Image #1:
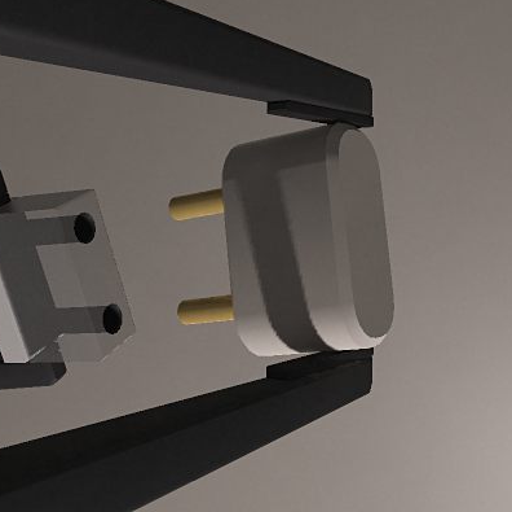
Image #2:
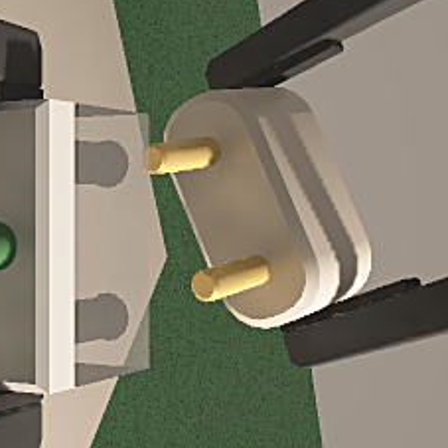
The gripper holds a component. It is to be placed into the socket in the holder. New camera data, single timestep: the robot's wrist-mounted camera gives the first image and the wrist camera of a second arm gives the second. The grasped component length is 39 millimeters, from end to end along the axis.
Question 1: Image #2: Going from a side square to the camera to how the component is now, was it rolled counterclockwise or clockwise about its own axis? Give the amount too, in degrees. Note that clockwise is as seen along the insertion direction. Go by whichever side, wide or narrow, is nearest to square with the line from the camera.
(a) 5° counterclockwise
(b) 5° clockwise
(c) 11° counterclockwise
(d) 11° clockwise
d
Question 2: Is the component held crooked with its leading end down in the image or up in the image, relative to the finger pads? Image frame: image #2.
Down
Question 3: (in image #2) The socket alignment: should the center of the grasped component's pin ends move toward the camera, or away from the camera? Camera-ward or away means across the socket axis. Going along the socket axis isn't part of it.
Away
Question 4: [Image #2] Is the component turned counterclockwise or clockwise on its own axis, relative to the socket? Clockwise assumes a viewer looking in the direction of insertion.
Clockwise
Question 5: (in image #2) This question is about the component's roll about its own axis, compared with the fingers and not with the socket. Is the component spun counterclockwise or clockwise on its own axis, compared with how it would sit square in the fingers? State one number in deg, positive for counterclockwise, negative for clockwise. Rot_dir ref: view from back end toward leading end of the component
-2
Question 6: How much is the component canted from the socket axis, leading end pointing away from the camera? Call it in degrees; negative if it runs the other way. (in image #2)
6
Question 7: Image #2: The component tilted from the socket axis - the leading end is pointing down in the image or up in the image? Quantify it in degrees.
6° down
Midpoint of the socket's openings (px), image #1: [99, 274]
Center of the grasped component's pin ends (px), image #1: [179, 260]
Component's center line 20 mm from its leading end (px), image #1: [269, 247]
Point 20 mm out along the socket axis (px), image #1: [189, 268]
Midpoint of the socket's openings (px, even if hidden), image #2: [107, 240]
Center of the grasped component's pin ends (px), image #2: [177, 222]
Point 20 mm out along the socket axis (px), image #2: [176, 236]
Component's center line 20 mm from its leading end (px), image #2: [244, 207]
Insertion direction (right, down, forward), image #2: [-0.52, 0.00, -0.85]
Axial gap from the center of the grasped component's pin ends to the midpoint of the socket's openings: 18.9 mm
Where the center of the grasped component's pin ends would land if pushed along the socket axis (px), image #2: [112, 224]
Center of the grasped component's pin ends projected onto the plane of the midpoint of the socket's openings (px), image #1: [93, 266]
